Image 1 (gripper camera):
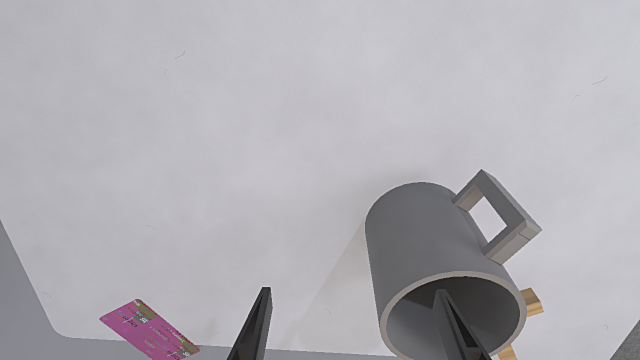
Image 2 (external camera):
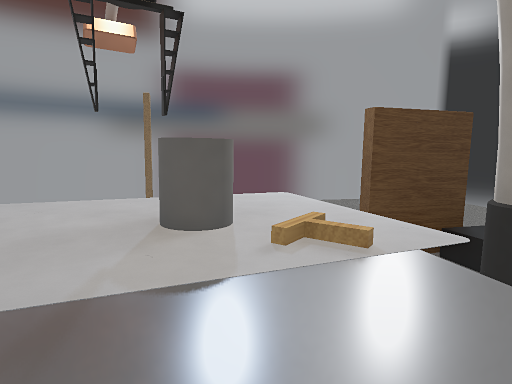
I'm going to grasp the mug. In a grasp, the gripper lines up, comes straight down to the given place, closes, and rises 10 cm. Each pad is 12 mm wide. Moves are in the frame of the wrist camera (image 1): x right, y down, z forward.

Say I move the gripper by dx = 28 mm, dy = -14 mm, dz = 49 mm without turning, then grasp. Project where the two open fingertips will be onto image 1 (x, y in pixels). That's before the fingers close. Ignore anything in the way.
(334, 241) and (454, 242)

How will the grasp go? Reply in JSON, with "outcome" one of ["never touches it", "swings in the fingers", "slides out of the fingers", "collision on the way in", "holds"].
{"outcome": "collision on the way in"}

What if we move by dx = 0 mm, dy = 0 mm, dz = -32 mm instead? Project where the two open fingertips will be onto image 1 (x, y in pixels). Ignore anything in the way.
(257, 332) and (468, 335)

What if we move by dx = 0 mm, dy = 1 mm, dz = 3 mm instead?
(272, 298) and (431, 300)
